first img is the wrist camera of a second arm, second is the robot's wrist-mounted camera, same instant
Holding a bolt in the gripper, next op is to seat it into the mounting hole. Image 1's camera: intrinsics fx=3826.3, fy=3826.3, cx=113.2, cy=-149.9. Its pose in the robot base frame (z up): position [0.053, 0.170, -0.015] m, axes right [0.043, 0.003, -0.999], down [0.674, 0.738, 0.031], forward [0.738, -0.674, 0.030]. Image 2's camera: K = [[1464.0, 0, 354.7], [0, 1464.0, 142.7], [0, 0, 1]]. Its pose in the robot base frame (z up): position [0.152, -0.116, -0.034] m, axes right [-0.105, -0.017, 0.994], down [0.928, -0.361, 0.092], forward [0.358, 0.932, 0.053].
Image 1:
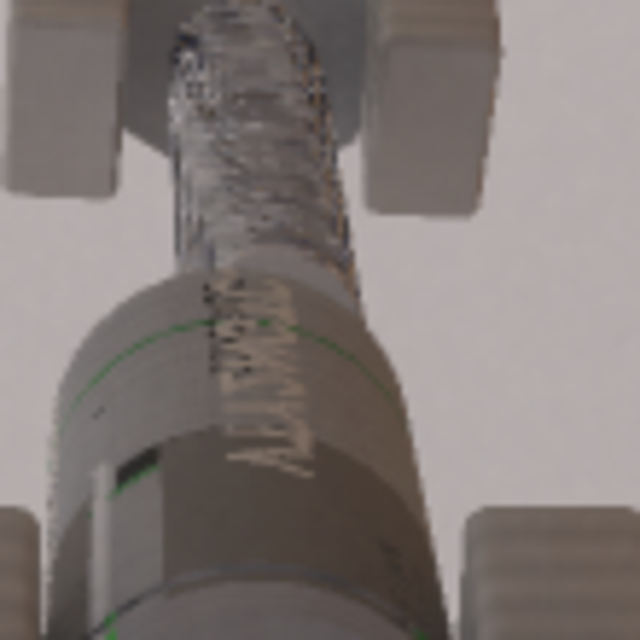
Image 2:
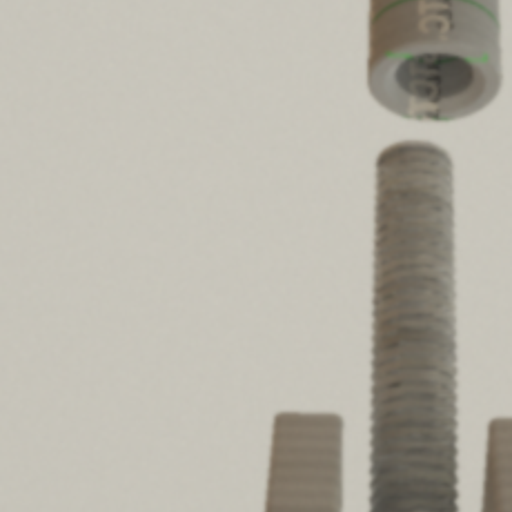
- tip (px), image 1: [274, 334]
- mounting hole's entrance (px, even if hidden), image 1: [229, 434]
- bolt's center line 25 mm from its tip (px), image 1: [257, 184]
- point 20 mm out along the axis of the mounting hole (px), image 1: [218, 295]
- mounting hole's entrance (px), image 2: [434, 84]
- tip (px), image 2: [414, 160]
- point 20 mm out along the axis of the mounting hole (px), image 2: [435, 214]
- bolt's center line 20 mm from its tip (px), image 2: [414, 301]
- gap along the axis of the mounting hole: 12.5 mm
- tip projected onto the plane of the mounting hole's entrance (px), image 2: [414, 80]
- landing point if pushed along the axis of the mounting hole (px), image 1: [284, 424]
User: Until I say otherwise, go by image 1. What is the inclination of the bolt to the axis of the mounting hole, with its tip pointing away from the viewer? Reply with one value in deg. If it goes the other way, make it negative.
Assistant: 0.0
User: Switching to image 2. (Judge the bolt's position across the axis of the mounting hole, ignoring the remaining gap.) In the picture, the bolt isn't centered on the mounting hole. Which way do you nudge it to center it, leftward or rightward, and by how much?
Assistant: Rightward, 2.7 mm
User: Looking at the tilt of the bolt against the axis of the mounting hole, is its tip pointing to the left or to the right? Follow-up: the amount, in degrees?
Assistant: 0.0 degrees
